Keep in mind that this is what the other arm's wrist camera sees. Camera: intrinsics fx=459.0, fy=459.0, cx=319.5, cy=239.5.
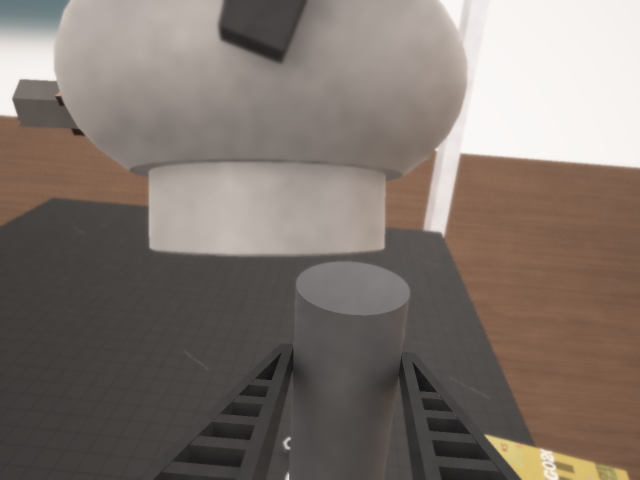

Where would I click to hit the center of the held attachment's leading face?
[270, 247]

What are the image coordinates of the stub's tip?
[352, 285]

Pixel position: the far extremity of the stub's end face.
[350, 261]

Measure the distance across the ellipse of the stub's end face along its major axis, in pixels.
115

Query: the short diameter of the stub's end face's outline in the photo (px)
52

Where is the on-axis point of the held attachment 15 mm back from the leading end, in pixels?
[270, 151]

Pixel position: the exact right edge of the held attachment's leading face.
[383, 248]

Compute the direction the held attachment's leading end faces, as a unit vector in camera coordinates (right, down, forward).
[-0.01, 1.00, 0.04]

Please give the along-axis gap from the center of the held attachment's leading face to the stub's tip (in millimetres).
19.0

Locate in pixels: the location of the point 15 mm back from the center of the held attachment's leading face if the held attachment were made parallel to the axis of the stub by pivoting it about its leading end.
[271, 151]

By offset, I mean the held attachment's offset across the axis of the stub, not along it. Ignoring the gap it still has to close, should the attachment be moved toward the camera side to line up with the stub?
No

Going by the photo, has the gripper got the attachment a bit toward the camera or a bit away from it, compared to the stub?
A bit toward the camera, 25.5 mm.

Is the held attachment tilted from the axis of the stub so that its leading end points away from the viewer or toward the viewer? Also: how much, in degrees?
19.5° toward

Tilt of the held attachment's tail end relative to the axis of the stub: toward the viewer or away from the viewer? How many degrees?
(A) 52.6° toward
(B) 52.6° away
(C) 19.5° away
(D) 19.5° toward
C

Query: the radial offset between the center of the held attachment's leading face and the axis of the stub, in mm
29.9
